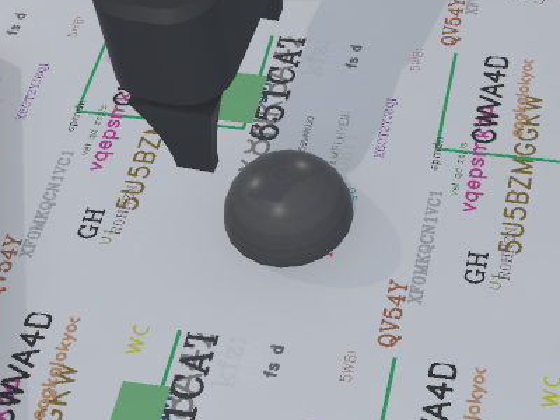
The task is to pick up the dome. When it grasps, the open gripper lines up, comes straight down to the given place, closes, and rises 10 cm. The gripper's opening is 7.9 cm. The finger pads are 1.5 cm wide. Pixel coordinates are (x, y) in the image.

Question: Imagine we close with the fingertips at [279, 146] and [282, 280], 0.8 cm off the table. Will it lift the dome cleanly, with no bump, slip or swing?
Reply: Yes.
